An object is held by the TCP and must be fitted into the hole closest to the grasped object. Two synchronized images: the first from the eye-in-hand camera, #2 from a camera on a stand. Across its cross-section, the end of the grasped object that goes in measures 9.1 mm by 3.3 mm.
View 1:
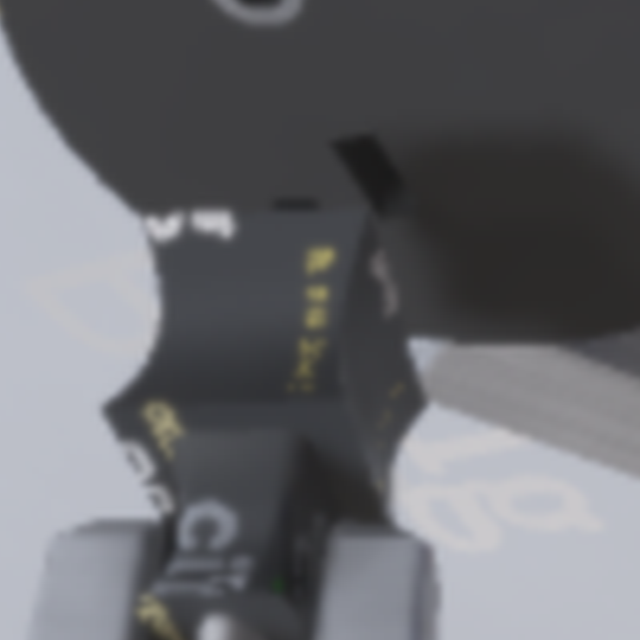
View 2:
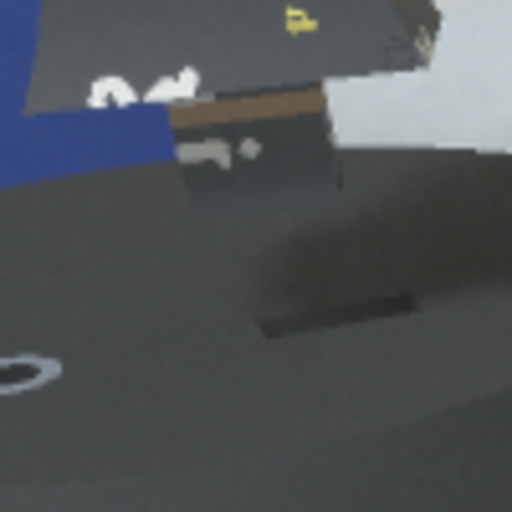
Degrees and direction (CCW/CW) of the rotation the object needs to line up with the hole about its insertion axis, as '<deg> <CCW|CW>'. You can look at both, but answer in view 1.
14 CCW

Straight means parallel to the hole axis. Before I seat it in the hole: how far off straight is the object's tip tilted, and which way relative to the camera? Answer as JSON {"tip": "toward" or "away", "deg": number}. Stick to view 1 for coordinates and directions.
{"tip": "away", "deg": 2}

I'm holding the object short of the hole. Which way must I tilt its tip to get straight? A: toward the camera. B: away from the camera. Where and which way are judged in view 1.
A

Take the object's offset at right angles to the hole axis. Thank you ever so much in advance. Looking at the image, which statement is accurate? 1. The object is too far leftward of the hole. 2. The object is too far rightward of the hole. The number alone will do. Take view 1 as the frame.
1

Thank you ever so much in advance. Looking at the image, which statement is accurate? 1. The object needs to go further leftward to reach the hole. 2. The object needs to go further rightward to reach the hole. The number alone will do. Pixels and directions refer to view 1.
2

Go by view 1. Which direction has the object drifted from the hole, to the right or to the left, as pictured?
It has drifted to the left.

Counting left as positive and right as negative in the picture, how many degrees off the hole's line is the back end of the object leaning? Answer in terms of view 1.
-3°

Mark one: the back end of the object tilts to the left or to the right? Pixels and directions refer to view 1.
right

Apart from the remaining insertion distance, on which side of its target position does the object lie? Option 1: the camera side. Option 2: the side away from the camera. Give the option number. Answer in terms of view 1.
1

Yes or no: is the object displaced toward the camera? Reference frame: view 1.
Yes

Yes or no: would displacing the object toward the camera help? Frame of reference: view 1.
No
